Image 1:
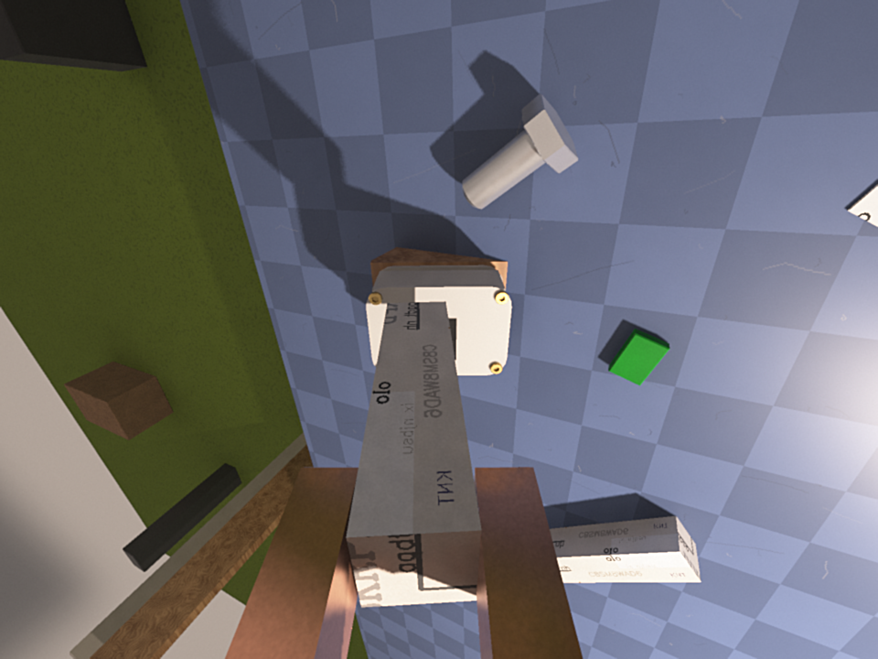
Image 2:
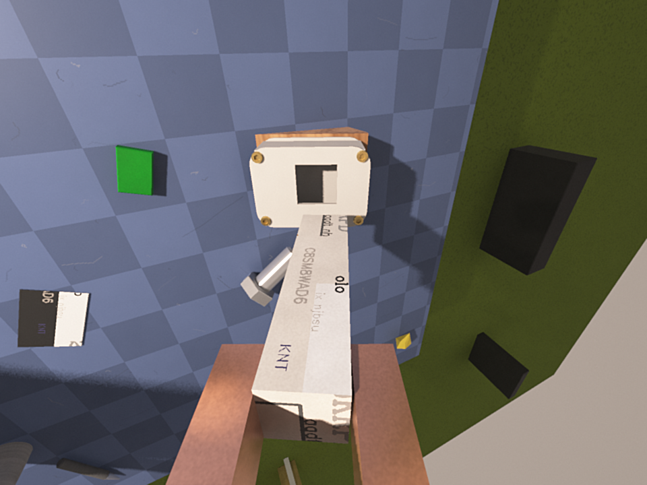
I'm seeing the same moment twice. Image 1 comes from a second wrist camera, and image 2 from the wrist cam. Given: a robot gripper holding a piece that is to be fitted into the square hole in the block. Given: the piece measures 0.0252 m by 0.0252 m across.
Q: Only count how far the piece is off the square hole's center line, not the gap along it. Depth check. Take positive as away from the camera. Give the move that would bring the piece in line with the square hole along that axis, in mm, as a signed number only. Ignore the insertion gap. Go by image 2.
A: -21.0

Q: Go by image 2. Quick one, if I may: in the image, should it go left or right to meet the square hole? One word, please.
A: left

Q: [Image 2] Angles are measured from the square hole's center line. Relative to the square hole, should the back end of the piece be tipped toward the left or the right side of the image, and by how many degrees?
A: Toward the right side, 3 degrees

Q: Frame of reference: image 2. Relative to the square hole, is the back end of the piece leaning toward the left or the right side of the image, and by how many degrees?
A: Toward the left side, 3 degrees
